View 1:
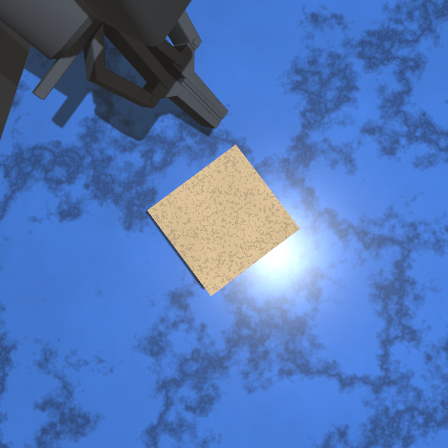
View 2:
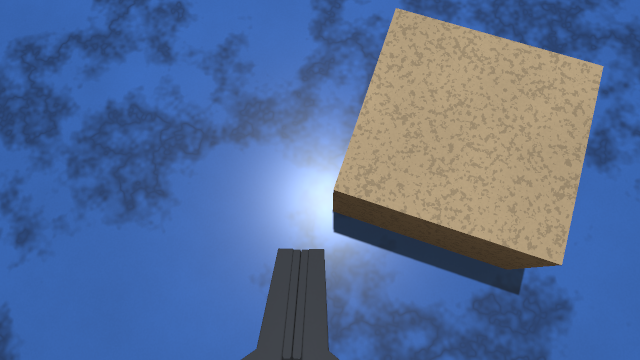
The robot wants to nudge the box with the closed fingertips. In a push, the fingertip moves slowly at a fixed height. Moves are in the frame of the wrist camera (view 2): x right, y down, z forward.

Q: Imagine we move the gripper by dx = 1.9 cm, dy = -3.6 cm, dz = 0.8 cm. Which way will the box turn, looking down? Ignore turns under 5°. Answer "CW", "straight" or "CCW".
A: CW

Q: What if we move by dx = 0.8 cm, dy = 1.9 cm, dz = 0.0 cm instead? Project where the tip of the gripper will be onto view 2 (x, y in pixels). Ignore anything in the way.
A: (325, 326)

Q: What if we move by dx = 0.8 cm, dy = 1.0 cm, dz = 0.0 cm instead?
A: (326, 298)

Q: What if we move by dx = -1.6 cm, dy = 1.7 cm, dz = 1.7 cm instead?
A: (263, 305)
